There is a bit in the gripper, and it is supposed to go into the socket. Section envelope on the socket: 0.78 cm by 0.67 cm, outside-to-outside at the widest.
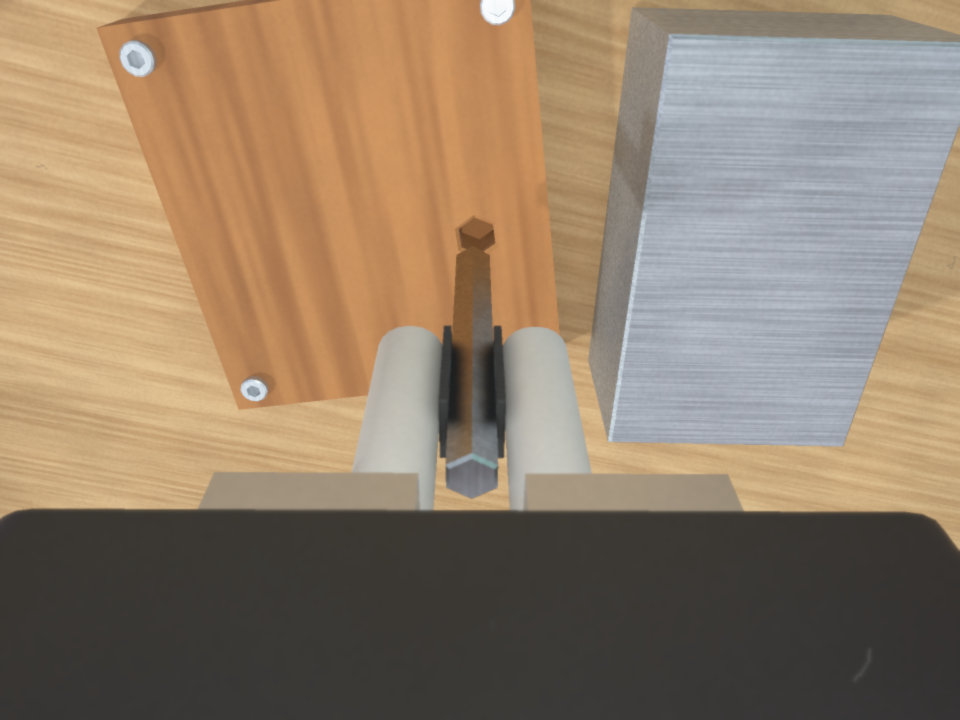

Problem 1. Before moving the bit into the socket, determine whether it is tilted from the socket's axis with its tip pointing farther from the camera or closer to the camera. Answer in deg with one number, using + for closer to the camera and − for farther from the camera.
0
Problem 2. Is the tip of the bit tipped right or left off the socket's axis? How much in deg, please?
0°
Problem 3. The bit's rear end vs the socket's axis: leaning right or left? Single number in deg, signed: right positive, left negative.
0
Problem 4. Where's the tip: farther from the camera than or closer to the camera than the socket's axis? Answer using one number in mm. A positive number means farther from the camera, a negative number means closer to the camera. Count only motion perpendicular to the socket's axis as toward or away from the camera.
0.1
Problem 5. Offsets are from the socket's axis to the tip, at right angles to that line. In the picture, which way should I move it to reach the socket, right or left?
right
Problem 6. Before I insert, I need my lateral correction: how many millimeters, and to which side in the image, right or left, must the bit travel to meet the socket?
0.8 mm, right
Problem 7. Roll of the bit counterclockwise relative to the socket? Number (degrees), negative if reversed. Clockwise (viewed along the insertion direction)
-8
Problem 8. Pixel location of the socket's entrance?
[477, 237]
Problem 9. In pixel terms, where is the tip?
[473, 262]
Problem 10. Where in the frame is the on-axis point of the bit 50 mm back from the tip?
[472, 431]
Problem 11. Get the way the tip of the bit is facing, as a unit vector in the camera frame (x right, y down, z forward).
[0.00, -0.53, 0.85]
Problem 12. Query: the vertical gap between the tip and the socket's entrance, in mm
11.6 mm
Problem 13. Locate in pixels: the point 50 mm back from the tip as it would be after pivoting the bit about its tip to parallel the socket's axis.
[472, 431]
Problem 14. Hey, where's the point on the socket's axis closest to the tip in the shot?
[477, 262]
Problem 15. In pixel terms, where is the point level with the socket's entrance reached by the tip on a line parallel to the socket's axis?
[473, 237]
